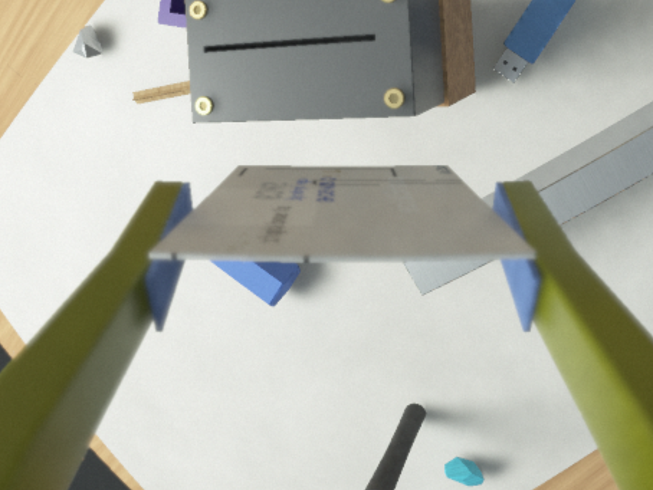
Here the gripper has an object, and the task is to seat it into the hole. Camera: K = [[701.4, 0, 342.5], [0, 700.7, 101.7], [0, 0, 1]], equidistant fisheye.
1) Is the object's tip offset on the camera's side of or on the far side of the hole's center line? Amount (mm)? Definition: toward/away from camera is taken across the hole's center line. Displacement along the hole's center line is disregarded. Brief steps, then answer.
Tip at (342, 167), hole at (285, 43)
Gap along the axis ≈ 23.2 mm
Pushed straight in, it lands at (366, 154)
Its miss has a component of 56.4 px towards the camera
Scale that way ≈ 3.24 px/mm
Offset = 56.4 / 3.24 = 17.4 mm
=> camera's side, 17.4 mm
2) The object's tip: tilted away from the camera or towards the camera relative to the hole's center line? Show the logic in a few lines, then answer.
Tip at (342, 167)
50 mm back along its center line: (342, 206)
If it were straight, that would be at (265, 209)
The difference has a component of 72.2 px towards the camera
At about 4.89 px/mm, that's 72.2 / 4.89 = 14.8 mm
Its tail end leans asin(14.8 / 50) = 17° that way, so its tip points away from the camera
=> away
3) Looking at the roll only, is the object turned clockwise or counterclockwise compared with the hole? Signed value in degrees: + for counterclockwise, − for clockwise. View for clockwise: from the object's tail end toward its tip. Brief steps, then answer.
Across its tip, its midline runs from (244, 166) to (441, 166)
Matched to the hole, that would run from (244, 172) to (441, 161)
So it's rolled about 3° clockwise
=> -3
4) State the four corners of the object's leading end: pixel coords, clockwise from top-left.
(244, 165), (441, 165), (441, 168), (244, 168)
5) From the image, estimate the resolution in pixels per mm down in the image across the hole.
3.4
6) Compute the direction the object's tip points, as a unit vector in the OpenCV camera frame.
[0.00, -0.05, 1.00]
